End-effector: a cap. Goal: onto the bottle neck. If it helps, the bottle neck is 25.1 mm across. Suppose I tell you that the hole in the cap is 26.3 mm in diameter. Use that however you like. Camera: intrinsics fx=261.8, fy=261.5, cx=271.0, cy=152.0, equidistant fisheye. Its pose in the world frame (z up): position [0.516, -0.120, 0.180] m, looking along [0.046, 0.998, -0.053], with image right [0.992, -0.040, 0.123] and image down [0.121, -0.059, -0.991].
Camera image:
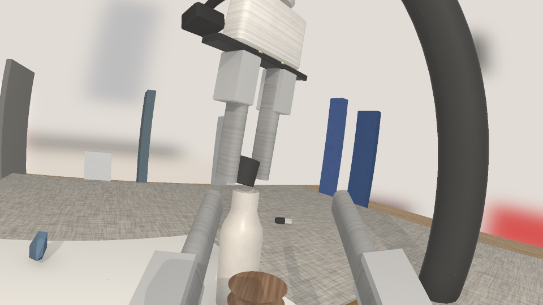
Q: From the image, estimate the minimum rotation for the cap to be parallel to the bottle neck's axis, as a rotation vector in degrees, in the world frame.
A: [12, -9, 0]

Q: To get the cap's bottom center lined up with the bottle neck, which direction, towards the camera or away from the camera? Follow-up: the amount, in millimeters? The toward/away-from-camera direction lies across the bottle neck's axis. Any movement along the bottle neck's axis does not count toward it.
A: Hard to tell from this view: probably between 11.0 mm towards and 8.0 mm away. I'd look again from closer, or from another side.

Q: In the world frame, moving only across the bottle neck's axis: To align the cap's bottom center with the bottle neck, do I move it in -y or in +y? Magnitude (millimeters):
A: Can't tell exactly from this view: somewhere between 9.0 mm -y and 10.0 mm +y. A closer look or another angle would help.

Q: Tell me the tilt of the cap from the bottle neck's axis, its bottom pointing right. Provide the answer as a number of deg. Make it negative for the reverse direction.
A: -10

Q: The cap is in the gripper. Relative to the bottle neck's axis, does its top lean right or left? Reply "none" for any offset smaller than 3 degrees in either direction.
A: Right

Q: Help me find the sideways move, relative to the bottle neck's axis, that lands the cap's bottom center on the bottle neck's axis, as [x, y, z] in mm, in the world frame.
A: [8.4, -4.2, 0.0]

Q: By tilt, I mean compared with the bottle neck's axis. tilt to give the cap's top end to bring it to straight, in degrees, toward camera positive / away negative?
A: +12°

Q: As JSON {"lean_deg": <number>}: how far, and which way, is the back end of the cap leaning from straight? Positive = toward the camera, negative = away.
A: {"lean_deg": -12}

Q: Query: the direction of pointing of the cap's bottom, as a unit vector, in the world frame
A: [-0.16, -0.21, -0.97]

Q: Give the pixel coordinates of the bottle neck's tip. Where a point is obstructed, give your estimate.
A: (246, 190)

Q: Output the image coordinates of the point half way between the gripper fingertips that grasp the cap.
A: (243, 178)

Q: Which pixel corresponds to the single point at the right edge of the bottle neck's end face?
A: (258, 191)

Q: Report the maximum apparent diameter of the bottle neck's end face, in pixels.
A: 25 px

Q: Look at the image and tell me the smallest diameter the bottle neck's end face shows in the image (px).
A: 5 px

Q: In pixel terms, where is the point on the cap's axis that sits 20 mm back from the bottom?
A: (244, 162)

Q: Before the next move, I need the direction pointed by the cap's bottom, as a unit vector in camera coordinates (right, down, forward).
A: [-0.26, 0.95, -0.17]

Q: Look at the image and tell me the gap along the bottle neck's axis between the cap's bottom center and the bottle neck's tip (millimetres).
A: 5.5 mm

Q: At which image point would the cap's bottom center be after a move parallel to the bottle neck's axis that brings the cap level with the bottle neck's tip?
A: (237, 188)

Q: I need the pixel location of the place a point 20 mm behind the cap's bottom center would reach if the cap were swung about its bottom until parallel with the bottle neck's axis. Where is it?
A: (240, 162)
